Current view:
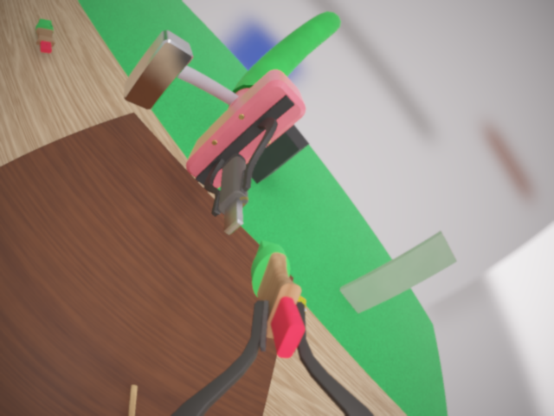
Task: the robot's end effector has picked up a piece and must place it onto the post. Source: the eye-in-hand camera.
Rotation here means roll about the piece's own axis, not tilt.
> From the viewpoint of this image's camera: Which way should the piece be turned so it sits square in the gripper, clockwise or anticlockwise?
Anticlockwise

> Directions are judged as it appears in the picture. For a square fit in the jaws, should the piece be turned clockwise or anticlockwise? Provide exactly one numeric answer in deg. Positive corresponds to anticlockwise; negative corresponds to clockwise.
18

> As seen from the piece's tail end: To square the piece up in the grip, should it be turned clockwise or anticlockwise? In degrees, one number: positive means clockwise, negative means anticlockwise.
-18
